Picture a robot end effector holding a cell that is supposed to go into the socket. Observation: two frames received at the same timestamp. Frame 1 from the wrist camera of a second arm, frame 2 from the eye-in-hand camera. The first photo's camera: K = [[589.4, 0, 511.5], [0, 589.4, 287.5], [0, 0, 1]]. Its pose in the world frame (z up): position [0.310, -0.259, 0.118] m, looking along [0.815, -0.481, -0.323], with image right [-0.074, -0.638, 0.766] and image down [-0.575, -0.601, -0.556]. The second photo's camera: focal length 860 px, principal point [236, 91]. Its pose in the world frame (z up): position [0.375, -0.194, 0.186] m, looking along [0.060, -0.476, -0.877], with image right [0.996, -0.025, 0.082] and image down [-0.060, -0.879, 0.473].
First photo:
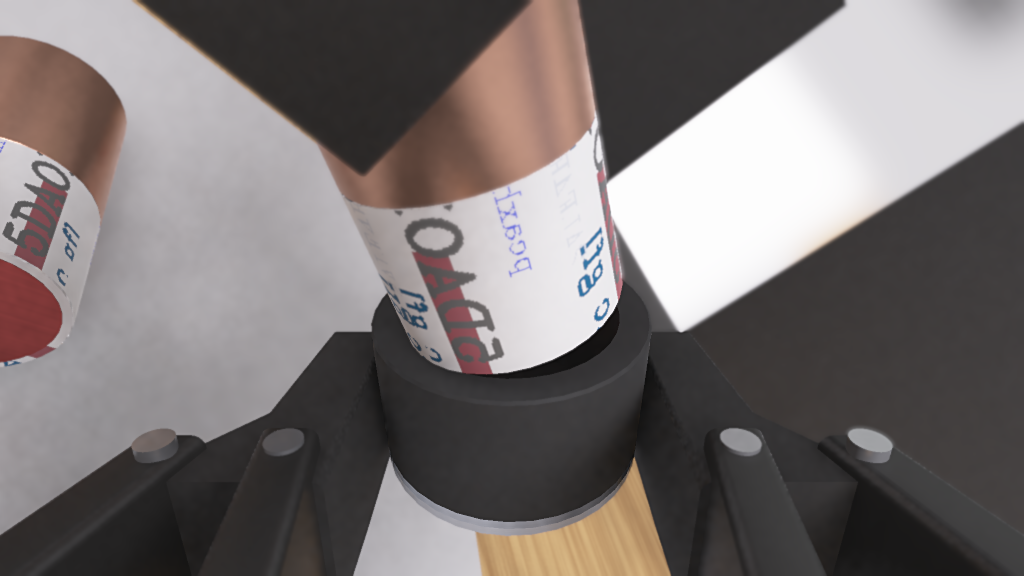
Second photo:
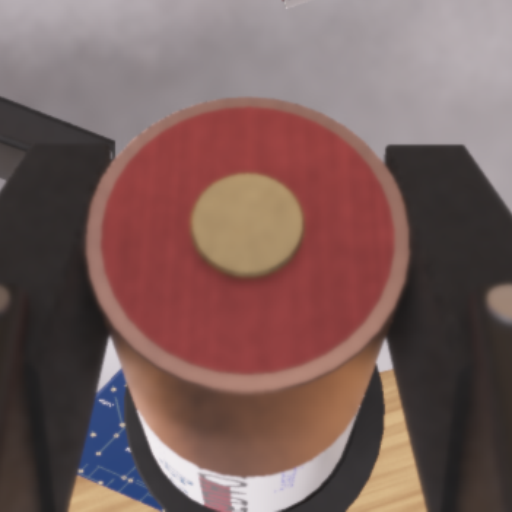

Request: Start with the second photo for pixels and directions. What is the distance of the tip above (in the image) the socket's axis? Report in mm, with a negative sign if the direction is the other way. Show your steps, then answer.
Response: Tip at [247, 401], socket at [256, 402]
Gap along the axis ≈ 4.2 mm
Pushed straight in, it lands at [244, 402]
Its miss has a component of 0.6 px down in the image
Scale that way ≈ 6.49 px/mm
Offset = 0.6 / 6.49 = 0.1 mm
So: -0.1
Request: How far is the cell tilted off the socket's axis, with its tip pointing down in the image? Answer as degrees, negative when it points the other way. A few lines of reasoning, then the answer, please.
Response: Tip at [247, 401]
50 mm back along its center line: [247, 272]
If it were straight, that would be at [307, 380]
The difference has a component of 109.5 px up in the image
At about 9.47 px/mm, that's 109.5 / 9.47 = 11.6 mm
Its tail end leans asin(11.6 / 50) = 13° that way, so its tip points down in the image
So: 13
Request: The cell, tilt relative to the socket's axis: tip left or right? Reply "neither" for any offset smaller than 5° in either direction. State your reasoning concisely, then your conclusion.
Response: Tip at [247, 401]
50 mm back along its center line: [247, 272]
If it were straight, that would be at [307, 380]
The difference has a component of 55.3 px left
At about 9.1 px/mm, that's 55.3 / 9.1 = 6.1 mm
Its tail end leans asin(6.1 / 50) = 7° that way, so its tip points right
So: Right
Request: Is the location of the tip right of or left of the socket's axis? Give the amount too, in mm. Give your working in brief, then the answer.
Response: Tip at [247, 401], socket at [256, 402]
Gap along the axis ≈ 4.2 mm
Pushed straight in, it lands at [244, 402]
Its miss has a component of 12.6 px left
Scale that way ≈ 6.06 px/mm
Offset = 12.6 / 6.06 = 2.1 mm
So: 2.1 mm left
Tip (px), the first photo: [511, 294]
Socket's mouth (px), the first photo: [511, 310]
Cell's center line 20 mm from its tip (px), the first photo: [475, 176]
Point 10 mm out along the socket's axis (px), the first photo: [511, 253]
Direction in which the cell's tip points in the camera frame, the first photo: [0.24, 0.77, 0.59]
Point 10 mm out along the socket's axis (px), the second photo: [265, 399]
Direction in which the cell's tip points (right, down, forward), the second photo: [0.01, 0.58, 0.81]
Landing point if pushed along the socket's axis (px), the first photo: [511, 317]
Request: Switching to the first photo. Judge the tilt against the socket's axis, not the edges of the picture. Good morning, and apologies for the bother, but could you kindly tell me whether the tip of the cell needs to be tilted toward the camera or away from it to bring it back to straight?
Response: Toward
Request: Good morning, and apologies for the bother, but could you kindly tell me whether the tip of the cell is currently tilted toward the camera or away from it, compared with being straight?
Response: Away
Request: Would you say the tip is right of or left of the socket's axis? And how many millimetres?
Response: 0.1 mm right
